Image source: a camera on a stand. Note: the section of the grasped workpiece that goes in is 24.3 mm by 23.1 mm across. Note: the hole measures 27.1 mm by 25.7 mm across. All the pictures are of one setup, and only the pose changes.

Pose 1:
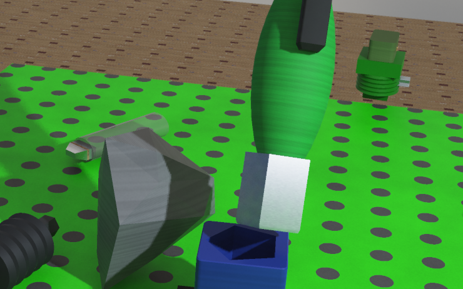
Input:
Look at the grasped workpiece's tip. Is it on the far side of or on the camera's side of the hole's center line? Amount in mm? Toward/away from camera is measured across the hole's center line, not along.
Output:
Camera's side, 3.1 mm

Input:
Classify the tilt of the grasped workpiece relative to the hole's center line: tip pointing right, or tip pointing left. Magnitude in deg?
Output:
Left, 3°

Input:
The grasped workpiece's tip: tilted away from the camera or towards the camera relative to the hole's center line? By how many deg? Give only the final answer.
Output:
Towards, 24°

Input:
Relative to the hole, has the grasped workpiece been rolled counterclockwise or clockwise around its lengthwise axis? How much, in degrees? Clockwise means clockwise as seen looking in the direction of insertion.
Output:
Clockwise, 1°

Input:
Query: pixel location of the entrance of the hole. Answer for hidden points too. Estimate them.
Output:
(244, 243)

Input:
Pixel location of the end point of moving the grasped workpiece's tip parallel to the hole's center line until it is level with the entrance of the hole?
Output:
(267, 249)

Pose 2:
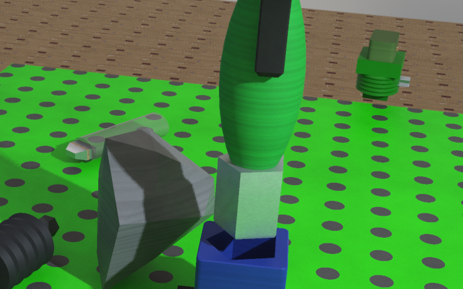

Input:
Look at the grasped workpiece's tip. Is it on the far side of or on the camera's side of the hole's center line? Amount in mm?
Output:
0.0 mm

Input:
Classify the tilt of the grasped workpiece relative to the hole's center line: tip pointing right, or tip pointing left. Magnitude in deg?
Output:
0°

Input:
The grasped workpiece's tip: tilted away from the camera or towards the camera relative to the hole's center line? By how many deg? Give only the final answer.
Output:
0°

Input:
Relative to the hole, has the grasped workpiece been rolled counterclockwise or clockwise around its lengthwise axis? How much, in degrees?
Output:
0°

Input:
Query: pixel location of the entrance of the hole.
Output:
(244, 243)

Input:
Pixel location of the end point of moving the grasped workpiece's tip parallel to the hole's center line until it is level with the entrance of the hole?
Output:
(246, 243)

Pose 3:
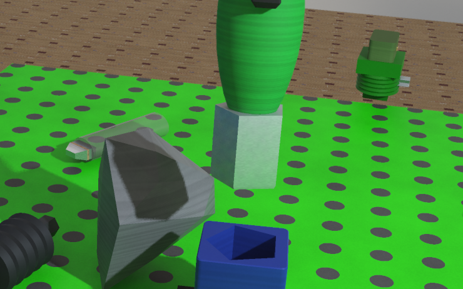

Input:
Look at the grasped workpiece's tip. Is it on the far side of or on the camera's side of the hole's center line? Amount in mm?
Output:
Camera's side, 3.3 mm

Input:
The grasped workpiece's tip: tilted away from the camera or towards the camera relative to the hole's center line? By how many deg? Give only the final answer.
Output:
Towards, 5°

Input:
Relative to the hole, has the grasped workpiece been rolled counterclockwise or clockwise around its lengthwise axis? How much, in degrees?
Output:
Counterclockwise, 1°

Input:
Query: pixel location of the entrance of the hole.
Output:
(244, 243)

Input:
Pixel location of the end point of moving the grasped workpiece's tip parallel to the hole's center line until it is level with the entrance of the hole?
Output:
(239, 247)

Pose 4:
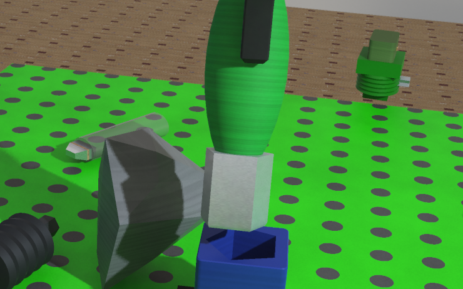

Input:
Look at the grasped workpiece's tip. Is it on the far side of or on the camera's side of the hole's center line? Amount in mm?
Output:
Camera's side, 6.3 mm

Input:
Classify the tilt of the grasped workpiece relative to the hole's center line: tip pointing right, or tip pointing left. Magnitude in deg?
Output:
0°

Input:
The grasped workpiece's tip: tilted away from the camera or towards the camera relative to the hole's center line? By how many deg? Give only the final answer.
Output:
Towards, 16°

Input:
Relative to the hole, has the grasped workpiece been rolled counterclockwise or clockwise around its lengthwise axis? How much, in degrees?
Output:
Clockwise, 21°

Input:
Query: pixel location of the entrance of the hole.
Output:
(244, 243)

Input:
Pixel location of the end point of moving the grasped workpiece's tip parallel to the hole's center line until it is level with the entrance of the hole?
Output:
(230, 250)

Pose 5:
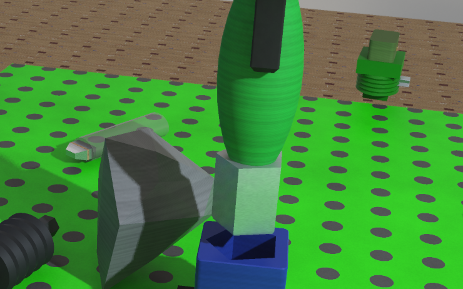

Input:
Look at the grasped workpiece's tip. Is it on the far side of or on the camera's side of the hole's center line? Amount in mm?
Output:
0.0 mm

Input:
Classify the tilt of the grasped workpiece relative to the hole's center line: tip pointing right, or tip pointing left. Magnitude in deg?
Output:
0°

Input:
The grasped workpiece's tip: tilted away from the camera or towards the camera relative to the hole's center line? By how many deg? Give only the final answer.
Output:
0°

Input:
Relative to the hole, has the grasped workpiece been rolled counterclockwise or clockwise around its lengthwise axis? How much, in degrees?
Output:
0°

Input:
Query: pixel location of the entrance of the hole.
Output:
(244, 243)

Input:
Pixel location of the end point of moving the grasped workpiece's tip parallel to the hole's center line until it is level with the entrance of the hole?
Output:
(244, 243)

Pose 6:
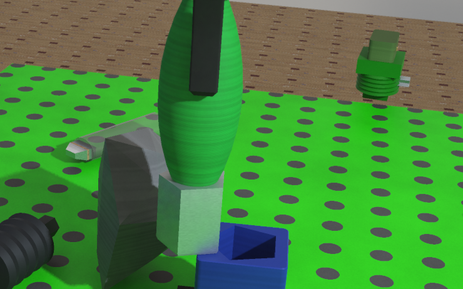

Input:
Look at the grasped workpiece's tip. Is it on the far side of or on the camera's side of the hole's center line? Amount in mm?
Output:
Camera's side, 2.6 mm

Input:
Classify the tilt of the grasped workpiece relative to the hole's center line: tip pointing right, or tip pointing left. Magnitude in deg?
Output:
0°

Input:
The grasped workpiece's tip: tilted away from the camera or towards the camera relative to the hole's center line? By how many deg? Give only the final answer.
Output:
Towards, 1°

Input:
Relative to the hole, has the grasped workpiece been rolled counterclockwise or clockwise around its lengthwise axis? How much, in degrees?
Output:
Counterclockwise, 3°

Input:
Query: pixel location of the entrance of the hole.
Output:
(244, 243)

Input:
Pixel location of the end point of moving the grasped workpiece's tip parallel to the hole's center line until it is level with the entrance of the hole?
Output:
(190, 242)

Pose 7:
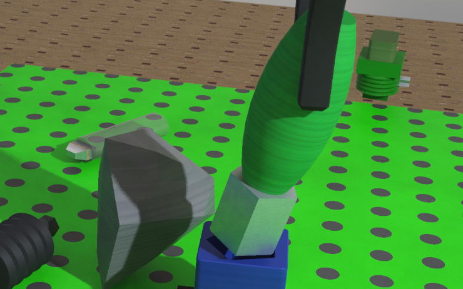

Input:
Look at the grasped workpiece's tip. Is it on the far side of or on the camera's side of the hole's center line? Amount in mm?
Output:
Camera's side, 5.3 mm

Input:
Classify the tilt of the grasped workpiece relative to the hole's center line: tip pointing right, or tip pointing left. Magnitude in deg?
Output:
Left, 14°

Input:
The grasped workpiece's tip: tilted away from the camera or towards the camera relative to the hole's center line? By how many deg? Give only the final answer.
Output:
Away, 8°

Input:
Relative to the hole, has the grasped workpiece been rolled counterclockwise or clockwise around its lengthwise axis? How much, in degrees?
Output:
Counterclockwise, 11°

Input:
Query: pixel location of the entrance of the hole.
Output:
(244, 243)

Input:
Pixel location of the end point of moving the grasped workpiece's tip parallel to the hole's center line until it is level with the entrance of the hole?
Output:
(241, 250)

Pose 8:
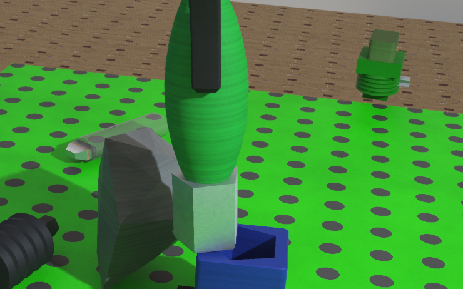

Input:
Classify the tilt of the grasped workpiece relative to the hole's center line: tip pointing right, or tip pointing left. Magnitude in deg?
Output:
Right, 4°

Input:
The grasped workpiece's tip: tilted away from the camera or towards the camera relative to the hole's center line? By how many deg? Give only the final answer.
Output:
0°

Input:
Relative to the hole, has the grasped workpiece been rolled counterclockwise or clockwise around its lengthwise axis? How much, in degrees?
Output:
Counterclockwise, 1°

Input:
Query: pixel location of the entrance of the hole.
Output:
(244, 243)

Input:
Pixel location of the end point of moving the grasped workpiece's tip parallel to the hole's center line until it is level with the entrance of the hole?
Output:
(208, 241)
